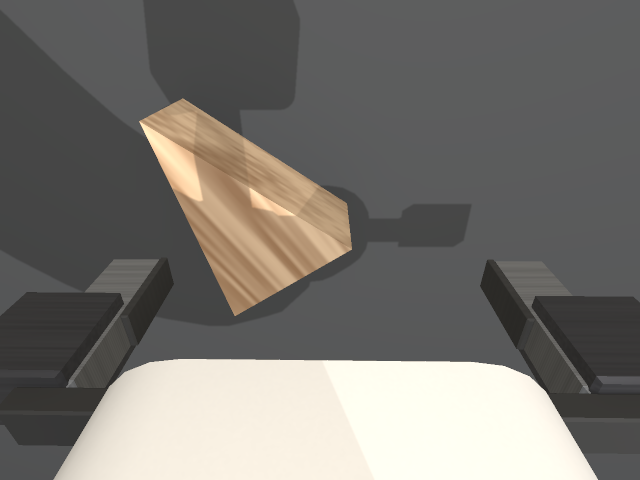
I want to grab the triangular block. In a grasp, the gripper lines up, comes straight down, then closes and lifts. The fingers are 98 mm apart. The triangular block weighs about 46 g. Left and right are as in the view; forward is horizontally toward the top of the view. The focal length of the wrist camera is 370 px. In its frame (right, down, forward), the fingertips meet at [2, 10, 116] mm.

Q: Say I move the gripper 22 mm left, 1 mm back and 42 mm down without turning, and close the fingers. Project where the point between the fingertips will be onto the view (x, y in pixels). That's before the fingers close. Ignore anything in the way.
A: [272, 214]

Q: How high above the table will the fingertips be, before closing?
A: 11 mm

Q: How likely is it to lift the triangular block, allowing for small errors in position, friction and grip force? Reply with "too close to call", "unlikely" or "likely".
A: likely

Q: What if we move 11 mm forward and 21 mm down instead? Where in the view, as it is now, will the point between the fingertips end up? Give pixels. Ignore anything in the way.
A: [326, 210]

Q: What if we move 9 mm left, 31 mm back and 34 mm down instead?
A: [304, 283]

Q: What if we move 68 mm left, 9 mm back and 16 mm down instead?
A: [140, 264]

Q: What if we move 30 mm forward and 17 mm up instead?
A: [326, 209]

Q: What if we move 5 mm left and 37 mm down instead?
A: [312, 218]

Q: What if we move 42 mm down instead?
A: [326, 212]
